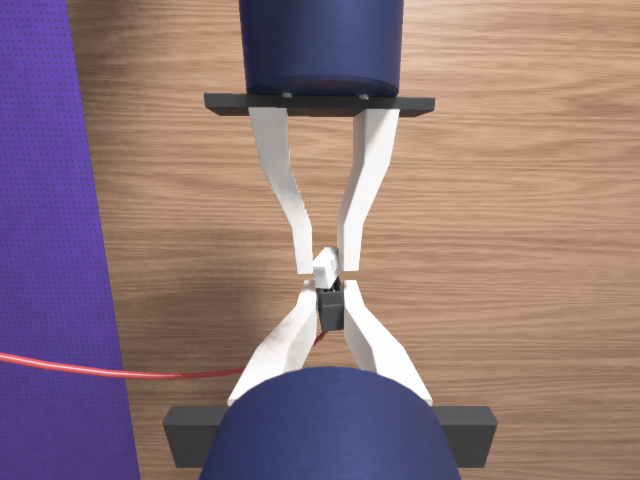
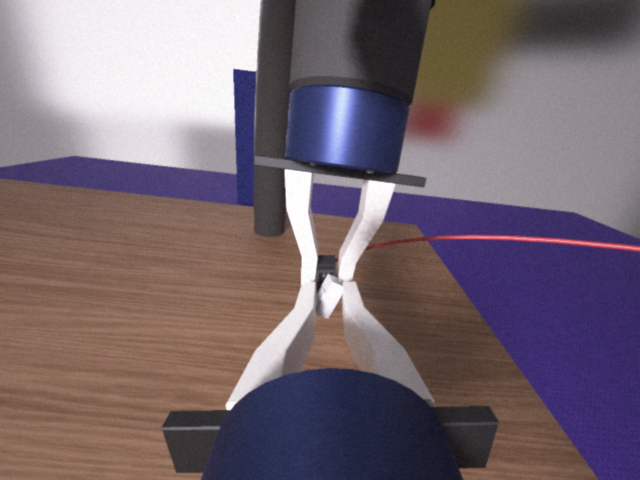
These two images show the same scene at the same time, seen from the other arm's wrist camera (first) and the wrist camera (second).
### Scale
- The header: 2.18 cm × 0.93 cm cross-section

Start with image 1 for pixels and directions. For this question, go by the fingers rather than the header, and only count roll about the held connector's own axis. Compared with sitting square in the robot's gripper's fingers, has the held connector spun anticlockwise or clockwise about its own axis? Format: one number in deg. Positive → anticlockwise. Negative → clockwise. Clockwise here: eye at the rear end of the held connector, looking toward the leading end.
-29.1
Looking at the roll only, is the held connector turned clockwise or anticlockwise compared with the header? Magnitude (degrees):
clockwise, 29.4°
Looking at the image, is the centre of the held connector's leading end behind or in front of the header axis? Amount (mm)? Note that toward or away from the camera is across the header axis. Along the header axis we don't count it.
behind, 0.2 mm
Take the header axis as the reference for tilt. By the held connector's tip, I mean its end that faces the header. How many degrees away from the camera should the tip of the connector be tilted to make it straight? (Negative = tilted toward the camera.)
-5.3°
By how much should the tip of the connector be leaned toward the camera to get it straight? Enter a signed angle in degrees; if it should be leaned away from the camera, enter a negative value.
5.3°
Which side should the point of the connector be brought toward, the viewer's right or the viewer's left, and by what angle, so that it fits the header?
The viewer's left, 9.4°
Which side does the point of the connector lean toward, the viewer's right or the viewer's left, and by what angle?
The viewer's right, 9.4°
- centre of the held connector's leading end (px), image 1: (329, 278)
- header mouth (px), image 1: (329, 282)
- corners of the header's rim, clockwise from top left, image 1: (319, 275), (334, 274), (340, 290), (323, 292)
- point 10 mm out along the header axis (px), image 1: (329, 266)
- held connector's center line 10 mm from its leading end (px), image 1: (326, 263)
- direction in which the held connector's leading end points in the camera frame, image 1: [0.17, 0.92, 0.35]
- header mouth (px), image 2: (326, 287)
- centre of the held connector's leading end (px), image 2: (326, 289)
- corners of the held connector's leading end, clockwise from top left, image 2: (328, 273), (339, 278), (324, 305), (313, 300)
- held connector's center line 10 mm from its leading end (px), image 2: (328, 297)
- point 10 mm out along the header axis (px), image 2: (326, 295)
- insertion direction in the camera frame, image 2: [-0.01, -0.34, 0.94]
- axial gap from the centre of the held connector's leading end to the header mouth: 2.6 mm
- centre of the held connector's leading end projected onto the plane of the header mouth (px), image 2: (326, 287)
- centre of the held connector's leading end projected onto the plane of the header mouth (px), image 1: (329, 282)
